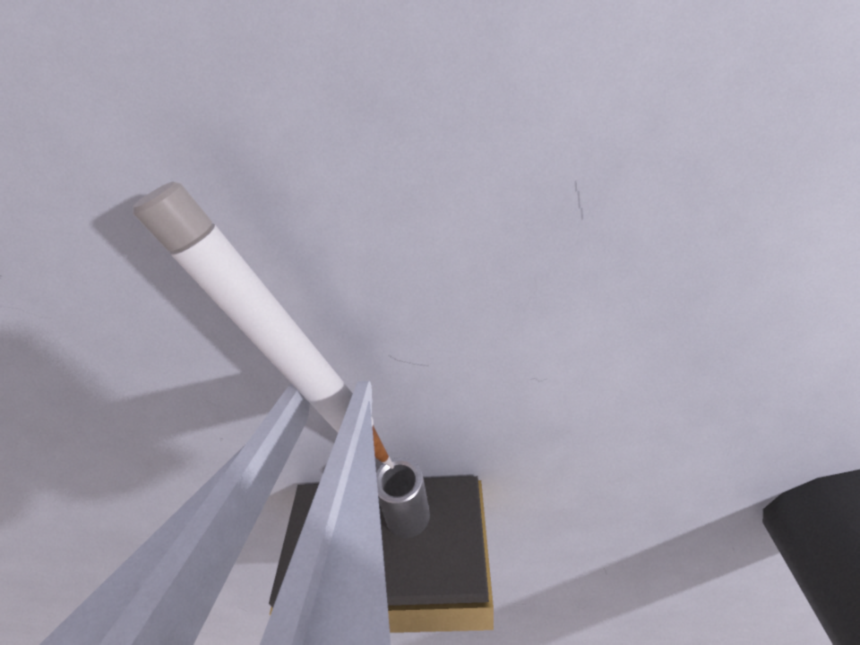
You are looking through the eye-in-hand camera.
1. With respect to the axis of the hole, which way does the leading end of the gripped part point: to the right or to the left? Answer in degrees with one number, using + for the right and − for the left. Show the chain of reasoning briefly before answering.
Leading end at [392, 467]
50 mm back along its center line: [323, 388]
If it were straight, that would be at [368, 380]
The difference has a component of 46.3 px to the left
At about 3.26 px/mm, that's 46.3 / 3.26 = 14.2 mm
Its rear end leans asin(14.2 / 50) = 16° that way, so its leading end points to the right
Answer: 16
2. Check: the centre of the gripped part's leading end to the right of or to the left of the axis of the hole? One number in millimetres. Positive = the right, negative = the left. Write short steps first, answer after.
Leading end at [392, 467], hole at [397, 478]
Gap along the axis ≈ 8.5 mm
Pushed straight in, it lands at [395, 478]
Its miss has a component of 2.2 px to the left
Scale that way ≈ 2.55 px/mm
Offset = 2.2 / 2.55 = 0.9 mm
Answer: -0.9
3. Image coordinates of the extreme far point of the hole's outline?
[393, 464]
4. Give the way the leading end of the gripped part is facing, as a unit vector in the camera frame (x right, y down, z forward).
[0.38, 0.70, 0.60]
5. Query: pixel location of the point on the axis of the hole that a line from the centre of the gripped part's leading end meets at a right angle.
[394, 467]
